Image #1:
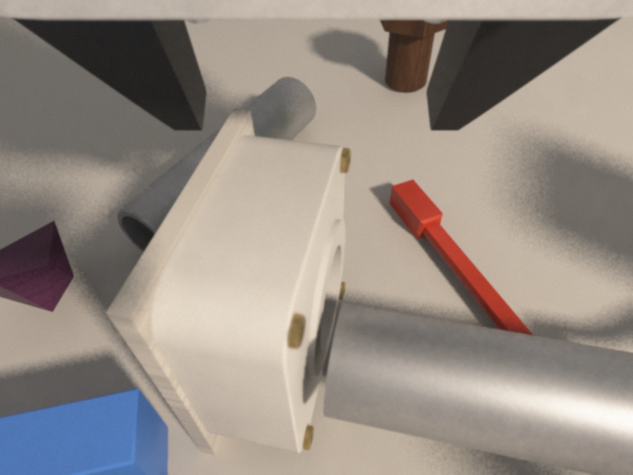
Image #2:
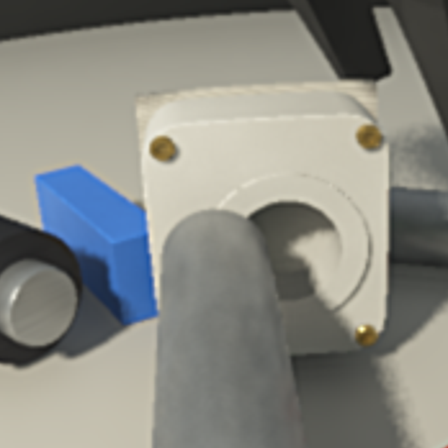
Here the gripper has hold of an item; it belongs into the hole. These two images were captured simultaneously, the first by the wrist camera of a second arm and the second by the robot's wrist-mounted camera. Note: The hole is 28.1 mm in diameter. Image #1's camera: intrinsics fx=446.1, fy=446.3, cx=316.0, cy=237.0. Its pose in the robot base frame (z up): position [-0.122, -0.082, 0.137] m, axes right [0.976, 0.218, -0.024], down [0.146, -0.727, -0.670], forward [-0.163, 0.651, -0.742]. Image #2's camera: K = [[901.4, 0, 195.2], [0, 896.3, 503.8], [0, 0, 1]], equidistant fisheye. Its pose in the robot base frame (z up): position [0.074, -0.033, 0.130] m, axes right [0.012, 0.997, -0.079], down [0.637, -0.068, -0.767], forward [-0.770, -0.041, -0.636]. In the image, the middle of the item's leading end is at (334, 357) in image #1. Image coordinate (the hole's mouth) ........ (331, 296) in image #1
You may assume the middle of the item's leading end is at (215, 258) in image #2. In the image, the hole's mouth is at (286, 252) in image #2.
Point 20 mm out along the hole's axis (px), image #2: (295, 286)
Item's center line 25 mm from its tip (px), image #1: (442, 378)

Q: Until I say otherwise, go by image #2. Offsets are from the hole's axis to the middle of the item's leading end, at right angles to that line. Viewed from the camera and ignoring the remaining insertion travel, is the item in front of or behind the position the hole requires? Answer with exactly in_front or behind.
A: in_front
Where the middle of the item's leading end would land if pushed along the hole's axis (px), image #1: (316, 354)
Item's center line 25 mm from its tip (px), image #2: (218, 303)
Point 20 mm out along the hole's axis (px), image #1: (406, 309)
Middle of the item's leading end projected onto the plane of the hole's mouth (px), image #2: (214, 251)
